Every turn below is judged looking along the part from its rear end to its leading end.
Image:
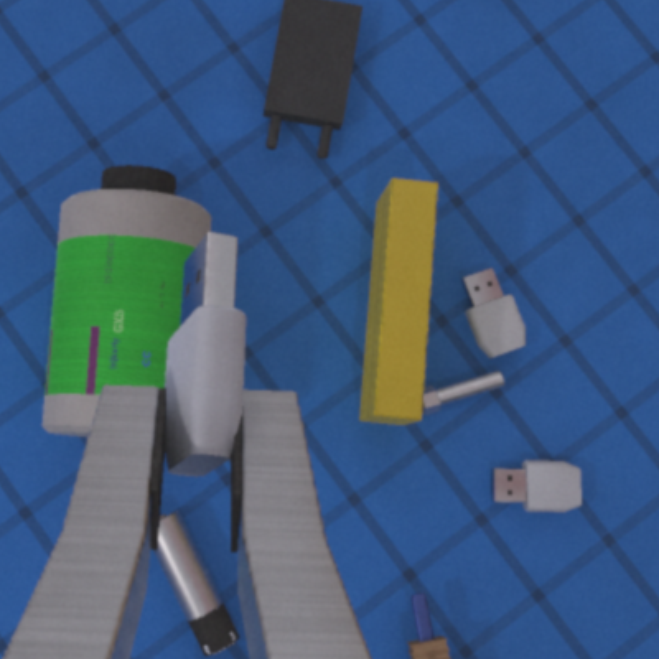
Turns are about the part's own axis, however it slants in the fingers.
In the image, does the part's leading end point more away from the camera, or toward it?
Away

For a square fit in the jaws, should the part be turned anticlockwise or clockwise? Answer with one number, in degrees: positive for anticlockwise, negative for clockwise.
16
